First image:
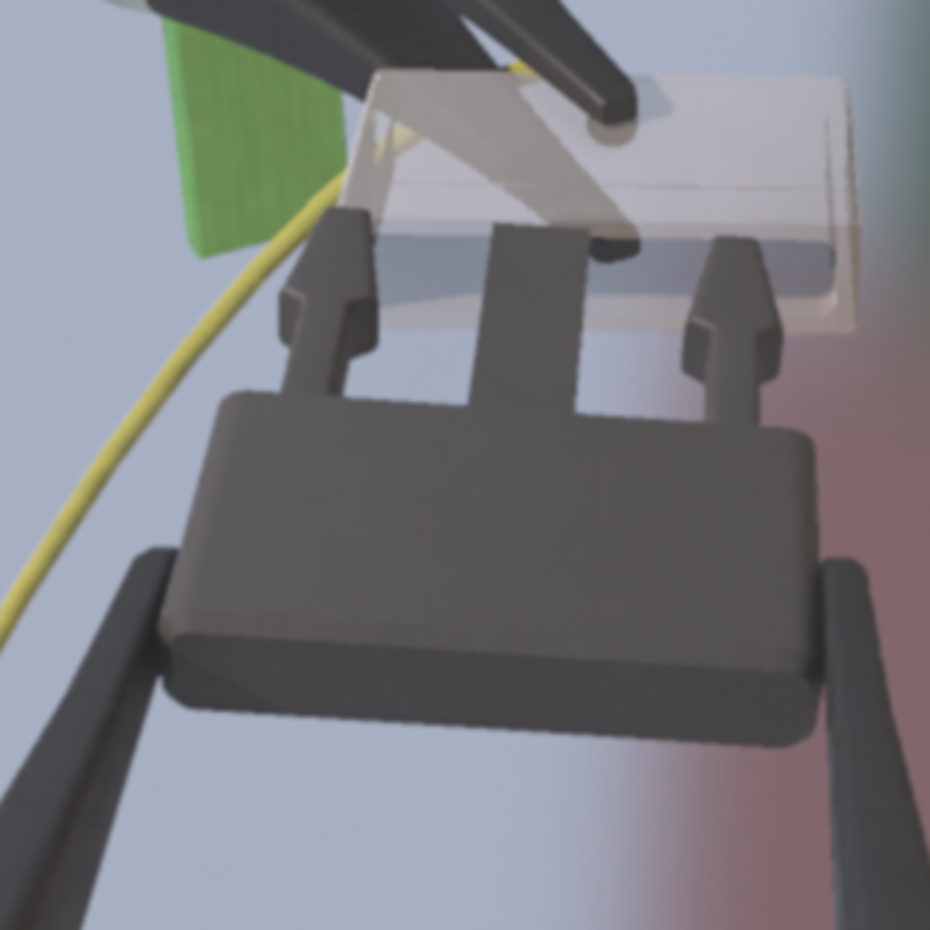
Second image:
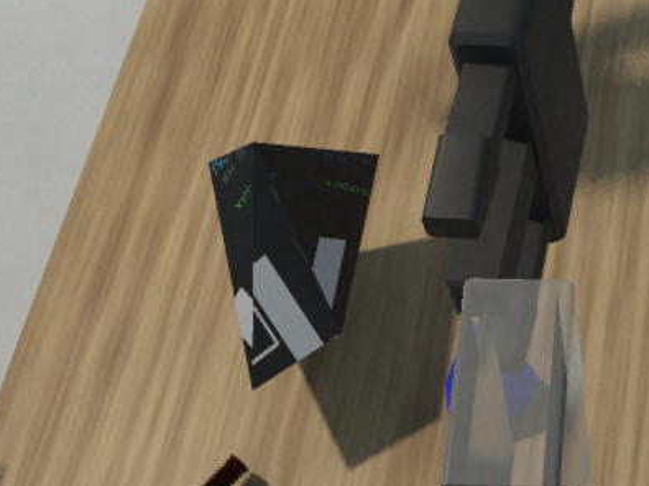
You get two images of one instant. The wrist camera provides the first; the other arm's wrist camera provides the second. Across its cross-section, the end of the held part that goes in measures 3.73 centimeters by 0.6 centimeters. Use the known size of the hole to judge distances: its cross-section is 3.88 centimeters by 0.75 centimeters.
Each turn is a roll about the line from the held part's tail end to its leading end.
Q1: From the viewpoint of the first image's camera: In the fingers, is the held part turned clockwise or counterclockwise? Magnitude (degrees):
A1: clockwise, 4.2°
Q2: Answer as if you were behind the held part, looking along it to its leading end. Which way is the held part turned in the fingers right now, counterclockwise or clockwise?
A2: clockwise
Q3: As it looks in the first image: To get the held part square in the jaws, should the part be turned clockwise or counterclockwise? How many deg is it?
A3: counterclockwise, 4.2°
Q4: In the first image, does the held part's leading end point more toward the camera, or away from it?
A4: away
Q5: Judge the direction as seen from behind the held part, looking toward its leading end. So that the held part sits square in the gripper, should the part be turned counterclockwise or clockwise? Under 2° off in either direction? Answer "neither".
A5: counterclockwise
